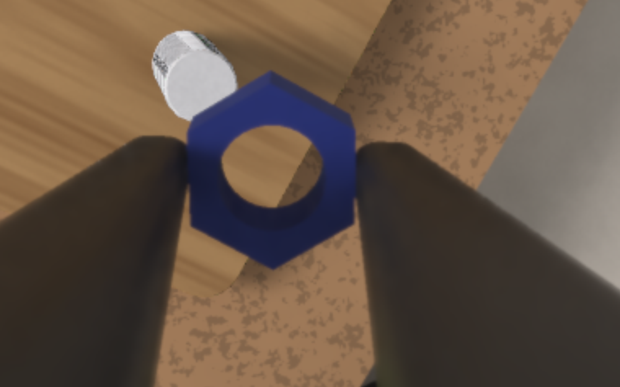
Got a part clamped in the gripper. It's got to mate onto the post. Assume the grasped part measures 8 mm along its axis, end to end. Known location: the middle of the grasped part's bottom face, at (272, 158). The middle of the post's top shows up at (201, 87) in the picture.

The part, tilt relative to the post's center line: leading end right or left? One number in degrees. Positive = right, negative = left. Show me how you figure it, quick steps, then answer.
Leading end at (272, 158)
10 mm back along its center line: (271, 182)
If it were straight, that would be at (291, 184)
The difference has a component of 19.6 px left
At about 10.38 px/mm, that's 19.6 / 10.38 = 1.9 mm
Its rear end leans asin(1.9 / 10) = 11° that way, so its leading end points right
Final answer: 11
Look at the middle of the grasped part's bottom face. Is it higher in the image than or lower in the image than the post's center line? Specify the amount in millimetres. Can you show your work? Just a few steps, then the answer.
Leading end at (272, 158), post at (201, 87)
Gap along the axis ≈ 32.6 mm
Pushed straight on, it lands at (227, 98)
Its miss has a component of 12.9 px toward the bottom of the picture
Scale that way ≈ 7.52 px/mm
Offset = 12.9 / 7.52 = 1.7 mm
Final answer: Lower, 1.7 mm
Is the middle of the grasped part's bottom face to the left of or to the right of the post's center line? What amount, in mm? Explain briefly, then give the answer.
Leading end at (272, 158), post at (201, 87)
Gap along the axis ≈ 32.6 mm
Pushed straight on, it lands at (227, 98)
Its miss has a component of 25.6 px right
Scale that way ≈ 7.56 px/mm
Offset = 25.6 / 7.56 = 3.4 mm
Final answer: Right, 3.4 mm
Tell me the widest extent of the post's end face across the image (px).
73 px
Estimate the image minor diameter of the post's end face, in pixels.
71 px
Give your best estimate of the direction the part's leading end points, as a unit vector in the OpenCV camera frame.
[0.01, -0.27, 0.96]
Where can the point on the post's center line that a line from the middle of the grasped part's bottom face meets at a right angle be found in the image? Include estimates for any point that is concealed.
(239, 144)
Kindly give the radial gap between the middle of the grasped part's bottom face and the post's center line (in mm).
3.8 mm
